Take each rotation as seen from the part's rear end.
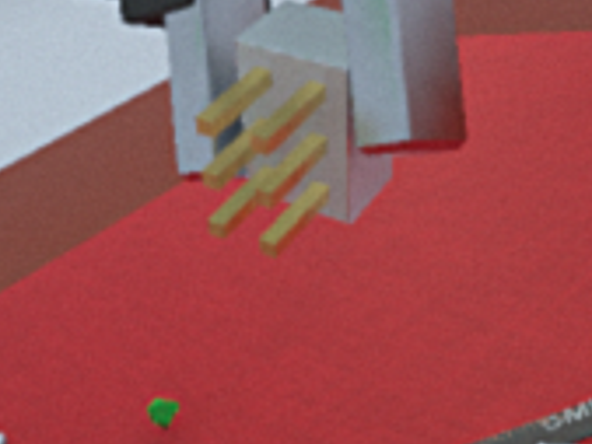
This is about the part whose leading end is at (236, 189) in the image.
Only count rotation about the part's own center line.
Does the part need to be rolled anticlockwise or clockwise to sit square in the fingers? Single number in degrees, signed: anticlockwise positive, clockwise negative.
-25
